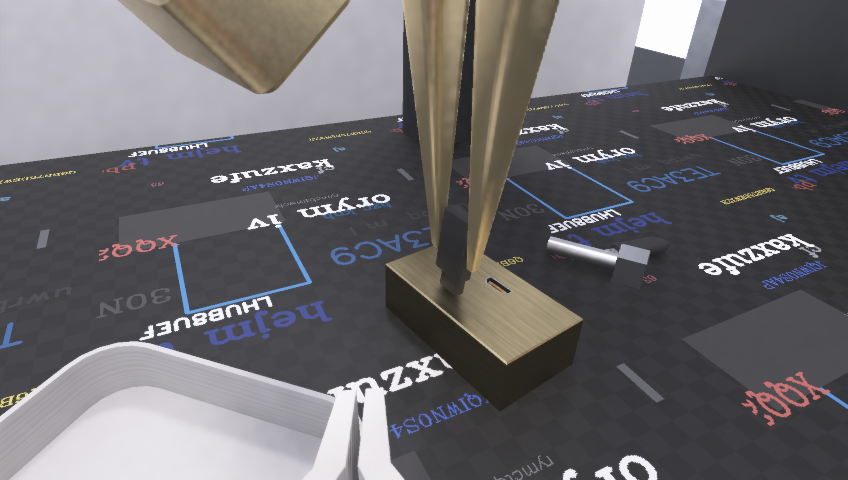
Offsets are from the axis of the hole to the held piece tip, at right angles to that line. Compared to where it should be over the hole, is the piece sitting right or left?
left
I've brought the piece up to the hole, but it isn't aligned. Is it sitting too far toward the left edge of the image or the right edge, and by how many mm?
The left edge, 23 mm
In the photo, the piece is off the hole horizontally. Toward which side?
The left side
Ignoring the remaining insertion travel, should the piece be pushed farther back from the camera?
Yes.
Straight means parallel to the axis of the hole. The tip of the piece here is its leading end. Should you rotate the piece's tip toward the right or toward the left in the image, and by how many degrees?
Toward the right, 5°
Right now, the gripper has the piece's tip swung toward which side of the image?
Left
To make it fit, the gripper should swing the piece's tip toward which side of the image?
Right
